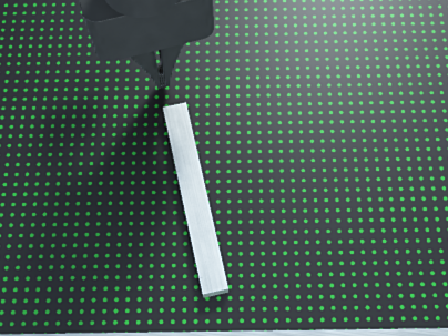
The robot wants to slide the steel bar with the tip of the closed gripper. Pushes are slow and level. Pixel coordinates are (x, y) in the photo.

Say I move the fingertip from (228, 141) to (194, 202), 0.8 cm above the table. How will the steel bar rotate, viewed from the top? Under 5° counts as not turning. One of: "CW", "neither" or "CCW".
neither
